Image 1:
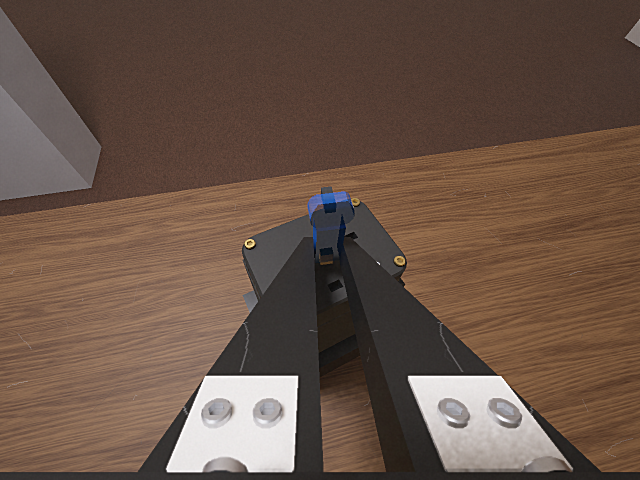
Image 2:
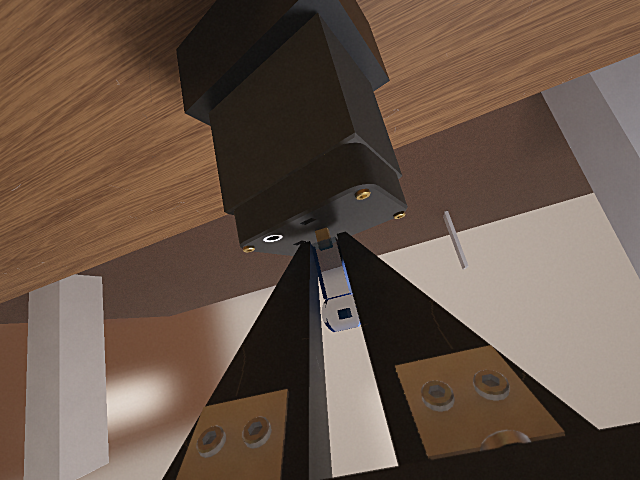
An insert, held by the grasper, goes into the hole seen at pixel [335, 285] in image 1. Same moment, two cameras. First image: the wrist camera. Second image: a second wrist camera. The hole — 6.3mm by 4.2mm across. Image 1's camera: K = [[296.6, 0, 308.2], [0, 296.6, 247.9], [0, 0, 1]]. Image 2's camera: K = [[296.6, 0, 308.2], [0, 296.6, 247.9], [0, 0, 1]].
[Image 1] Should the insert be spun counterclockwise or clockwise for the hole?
Counterclockwise

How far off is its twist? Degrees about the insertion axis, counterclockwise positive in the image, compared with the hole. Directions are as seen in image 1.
-18

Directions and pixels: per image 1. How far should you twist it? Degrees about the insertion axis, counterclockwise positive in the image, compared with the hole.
+18

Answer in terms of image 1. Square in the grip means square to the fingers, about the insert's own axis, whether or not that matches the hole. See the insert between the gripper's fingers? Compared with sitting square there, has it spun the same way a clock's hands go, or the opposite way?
It has spun the opposite way to a clock's hands, by 9°.

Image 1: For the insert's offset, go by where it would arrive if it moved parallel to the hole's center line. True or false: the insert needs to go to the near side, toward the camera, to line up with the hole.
True

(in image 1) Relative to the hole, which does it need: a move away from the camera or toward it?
toward

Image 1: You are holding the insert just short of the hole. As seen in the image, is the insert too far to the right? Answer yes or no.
No

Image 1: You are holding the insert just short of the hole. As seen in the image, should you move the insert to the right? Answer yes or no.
Yes

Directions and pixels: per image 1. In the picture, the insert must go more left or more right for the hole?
More right
